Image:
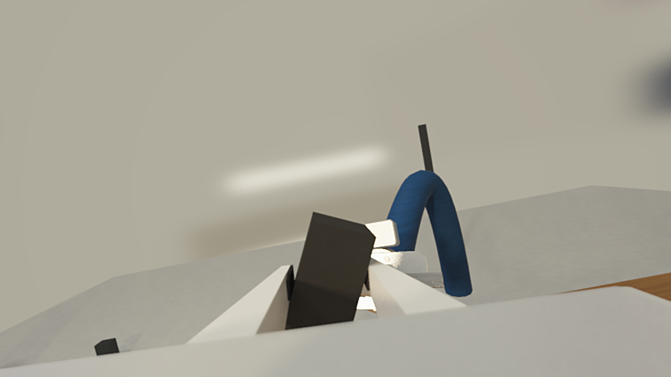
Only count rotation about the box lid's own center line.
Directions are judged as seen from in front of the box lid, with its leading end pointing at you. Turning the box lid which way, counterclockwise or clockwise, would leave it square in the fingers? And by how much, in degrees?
20.3 deg clockwise
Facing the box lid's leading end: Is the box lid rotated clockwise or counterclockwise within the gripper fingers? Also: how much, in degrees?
20.3 deg counterclockwise
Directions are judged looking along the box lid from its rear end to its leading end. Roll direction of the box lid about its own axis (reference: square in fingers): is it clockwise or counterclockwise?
Clockwise
